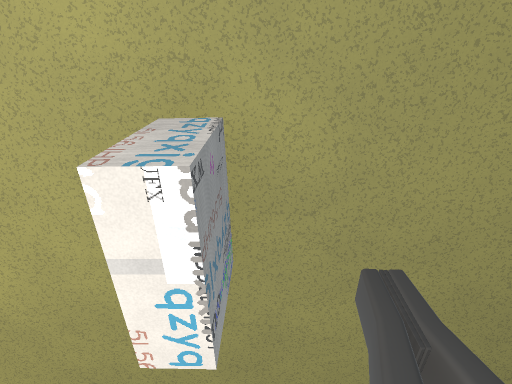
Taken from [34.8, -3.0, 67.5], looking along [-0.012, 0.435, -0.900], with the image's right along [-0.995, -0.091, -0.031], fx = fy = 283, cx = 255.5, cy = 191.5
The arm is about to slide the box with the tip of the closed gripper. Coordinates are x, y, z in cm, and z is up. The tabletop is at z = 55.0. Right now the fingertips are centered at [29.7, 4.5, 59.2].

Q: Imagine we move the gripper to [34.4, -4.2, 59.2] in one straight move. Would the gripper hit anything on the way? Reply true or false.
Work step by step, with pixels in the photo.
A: Path of the gripper's tip: [378, 286] to [287, 4]
Height above the table: 4.2 cm to 4.2 cm
Nothing is in the way.
Answer: false

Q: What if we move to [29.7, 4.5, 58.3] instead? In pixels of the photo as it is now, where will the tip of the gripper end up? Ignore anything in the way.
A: [370, 270]

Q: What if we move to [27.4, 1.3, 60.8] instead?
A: [509, 249]

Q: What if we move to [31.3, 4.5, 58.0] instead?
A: [331, 260]

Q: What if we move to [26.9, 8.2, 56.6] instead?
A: [394, 306]

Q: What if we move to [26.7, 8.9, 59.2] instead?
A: [416, 365]

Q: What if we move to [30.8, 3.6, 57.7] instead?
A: [345, 239]

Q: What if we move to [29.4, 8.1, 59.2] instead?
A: [361, 347]

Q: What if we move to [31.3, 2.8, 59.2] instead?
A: [345, 246]
